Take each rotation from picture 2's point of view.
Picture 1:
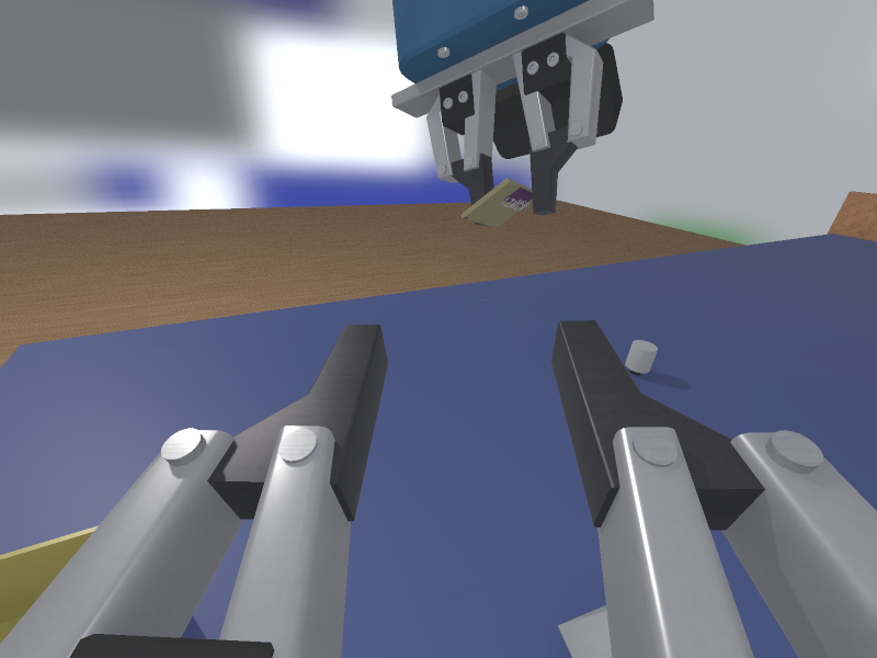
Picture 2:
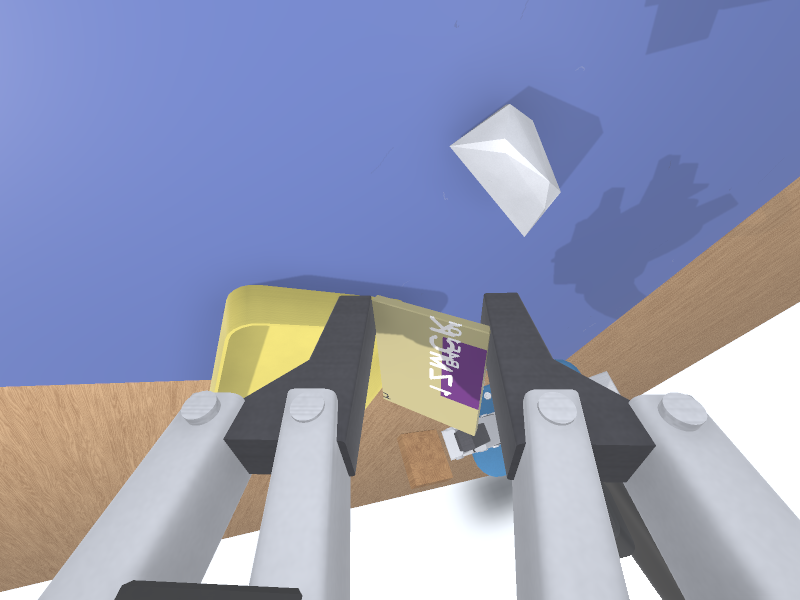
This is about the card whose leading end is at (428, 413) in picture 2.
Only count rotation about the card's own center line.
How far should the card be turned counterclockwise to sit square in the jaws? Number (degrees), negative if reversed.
25
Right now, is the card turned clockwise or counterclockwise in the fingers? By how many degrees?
clockwise, 25 deg
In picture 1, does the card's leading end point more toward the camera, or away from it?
toward
